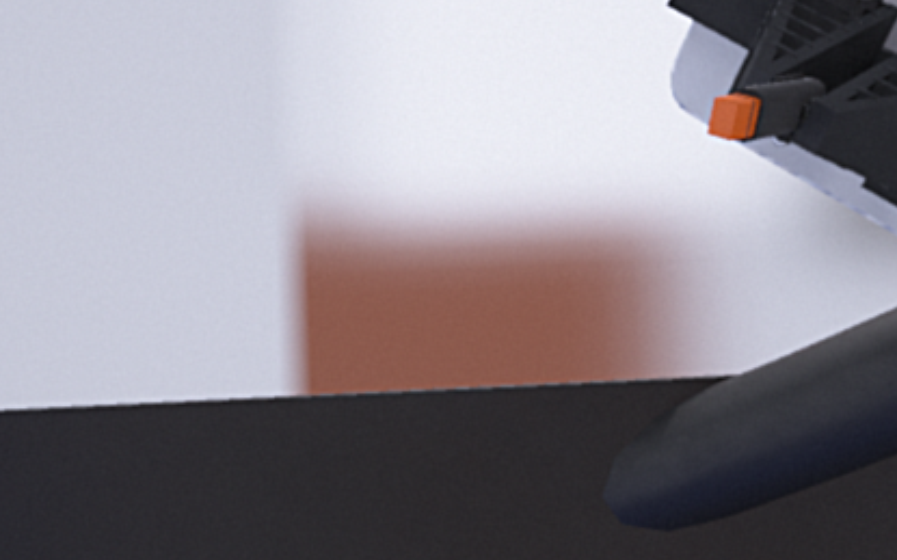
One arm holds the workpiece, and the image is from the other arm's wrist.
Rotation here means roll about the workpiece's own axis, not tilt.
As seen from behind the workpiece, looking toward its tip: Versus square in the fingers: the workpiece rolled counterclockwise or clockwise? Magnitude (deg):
14 degrees clockwise
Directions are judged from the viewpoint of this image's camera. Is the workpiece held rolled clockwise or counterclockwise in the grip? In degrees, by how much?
14 degrees counterclockwise
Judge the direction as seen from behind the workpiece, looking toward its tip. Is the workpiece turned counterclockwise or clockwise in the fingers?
Clockwise
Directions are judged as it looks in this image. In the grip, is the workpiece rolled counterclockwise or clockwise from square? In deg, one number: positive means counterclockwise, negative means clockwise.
14
